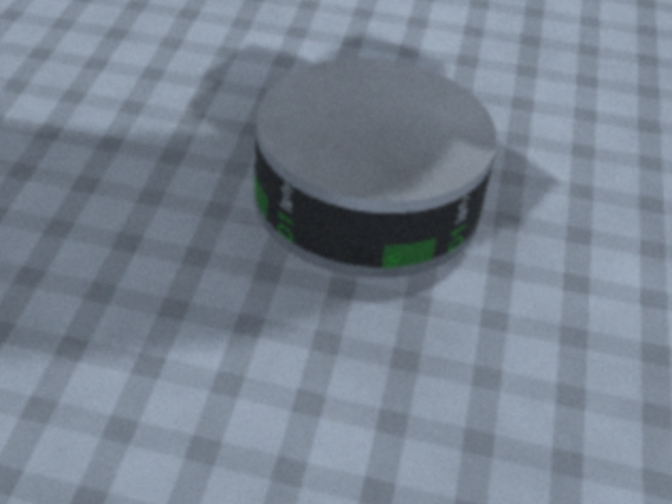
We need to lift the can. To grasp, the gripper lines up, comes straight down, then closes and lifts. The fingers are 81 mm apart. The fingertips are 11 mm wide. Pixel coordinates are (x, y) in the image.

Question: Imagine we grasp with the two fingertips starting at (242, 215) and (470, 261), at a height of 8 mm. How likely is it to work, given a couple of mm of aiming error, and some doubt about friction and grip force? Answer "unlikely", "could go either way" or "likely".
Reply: could go either way
